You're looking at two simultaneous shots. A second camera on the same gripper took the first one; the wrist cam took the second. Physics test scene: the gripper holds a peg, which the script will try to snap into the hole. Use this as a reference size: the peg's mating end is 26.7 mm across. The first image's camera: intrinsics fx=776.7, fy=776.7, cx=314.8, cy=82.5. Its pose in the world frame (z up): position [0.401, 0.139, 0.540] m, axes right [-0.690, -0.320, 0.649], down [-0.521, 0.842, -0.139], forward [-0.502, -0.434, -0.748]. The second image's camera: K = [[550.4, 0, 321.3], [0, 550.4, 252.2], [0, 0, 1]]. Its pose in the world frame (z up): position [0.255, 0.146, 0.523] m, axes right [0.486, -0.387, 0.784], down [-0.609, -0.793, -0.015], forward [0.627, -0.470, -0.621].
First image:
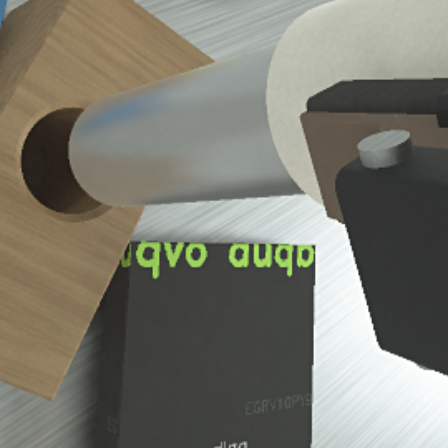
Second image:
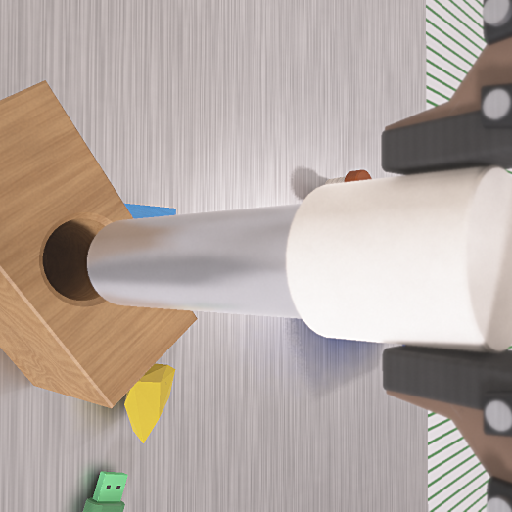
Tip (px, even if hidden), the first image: (118, 151)
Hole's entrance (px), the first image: (77, 159)
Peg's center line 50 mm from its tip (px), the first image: (237, 128)
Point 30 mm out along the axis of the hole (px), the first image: (132, 151)
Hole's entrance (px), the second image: (87, 259)
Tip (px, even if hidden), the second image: (123, 262)
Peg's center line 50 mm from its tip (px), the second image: (235, 261)
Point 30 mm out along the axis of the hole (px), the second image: (138, 258)
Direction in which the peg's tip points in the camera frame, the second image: [-0.79, 0.02, 0.61]
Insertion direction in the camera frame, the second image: [-0.78, 0.01, 0.62]
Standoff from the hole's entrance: 21.5 mm
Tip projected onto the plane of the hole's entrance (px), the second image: (88, 262)
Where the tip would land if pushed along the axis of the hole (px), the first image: (80, 157)

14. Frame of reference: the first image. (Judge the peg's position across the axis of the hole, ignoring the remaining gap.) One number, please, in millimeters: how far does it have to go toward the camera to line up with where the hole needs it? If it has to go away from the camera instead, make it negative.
+1.1 mm

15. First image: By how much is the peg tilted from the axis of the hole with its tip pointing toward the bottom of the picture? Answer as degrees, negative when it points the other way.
1

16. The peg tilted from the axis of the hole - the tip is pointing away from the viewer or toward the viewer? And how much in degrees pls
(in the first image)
0 degrees
